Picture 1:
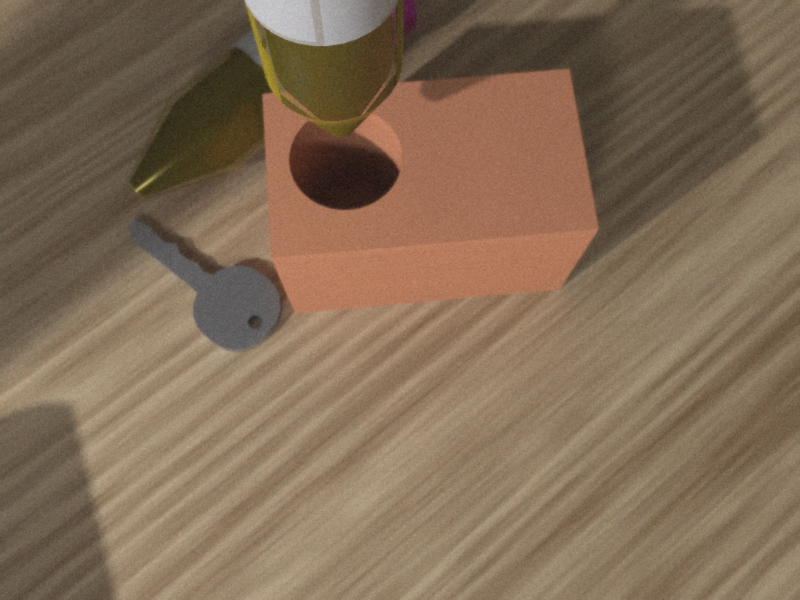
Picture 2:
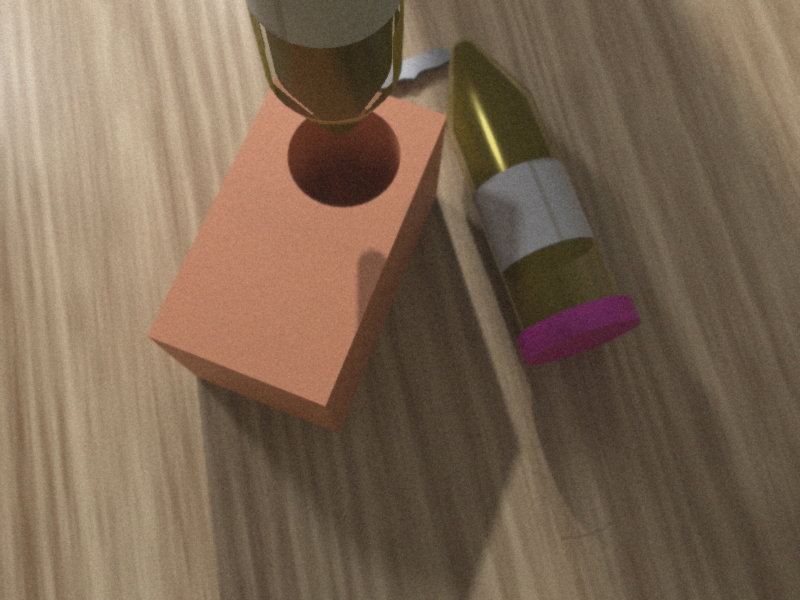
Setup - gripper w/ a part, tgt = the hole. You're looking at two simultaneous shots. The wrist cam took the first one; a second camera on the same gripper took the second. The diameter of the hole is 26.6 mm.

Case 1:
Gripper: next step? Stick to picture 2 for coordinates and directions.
It's lined up and straight, so slide it straight in.
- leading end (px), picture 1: (341, 123)
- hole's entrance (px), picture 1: (345, 157)
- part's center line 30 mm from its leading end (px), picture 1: (330, 37)
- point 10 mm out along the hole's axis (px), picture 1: (343, 136)
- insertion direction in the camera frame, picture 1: [-0.01, 0.29, 0.96]
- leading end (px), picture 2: (340, 121)
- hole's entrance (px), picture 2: (344, 155)
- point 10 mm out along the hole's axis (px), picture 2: (341, 134)
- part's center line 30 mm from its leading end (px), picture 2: (330, 37)
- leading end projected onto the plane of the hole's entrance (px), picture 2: (344, 155)
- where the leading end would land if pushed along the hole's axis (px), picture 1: (345, 157)
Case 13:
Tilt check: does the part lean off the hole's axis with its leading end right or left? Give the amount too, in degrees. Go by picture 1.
0 deg
